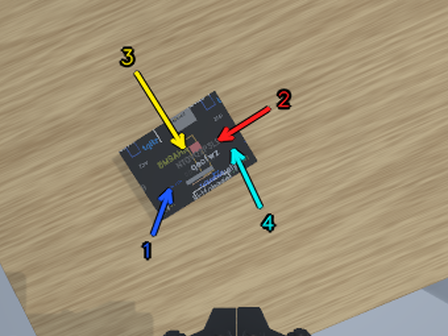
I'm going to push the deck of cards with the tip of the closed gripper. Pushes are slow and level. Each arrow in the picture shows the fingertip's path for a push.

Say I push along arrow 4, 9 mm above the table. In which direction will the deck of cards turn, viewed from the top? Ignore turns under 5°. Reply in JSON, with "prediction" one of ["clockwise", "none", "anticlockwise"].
{"prediction": "anticlockwise"}
